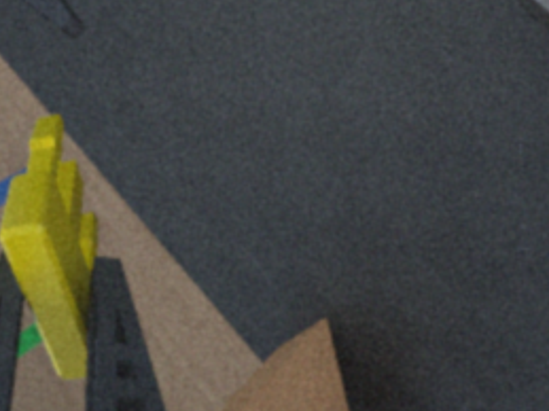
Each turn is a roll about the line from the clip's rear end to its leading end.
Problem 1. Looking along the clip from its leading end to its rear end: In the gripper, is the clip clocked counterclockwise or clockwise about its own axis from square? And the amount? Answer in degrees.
clockwise, 23°
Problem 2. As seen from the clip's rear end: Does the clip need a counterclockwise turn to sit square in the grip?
no
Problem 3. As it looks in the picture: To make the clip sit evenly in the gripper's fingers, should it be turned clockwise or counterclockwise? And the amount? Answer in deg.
clockwise, 23°
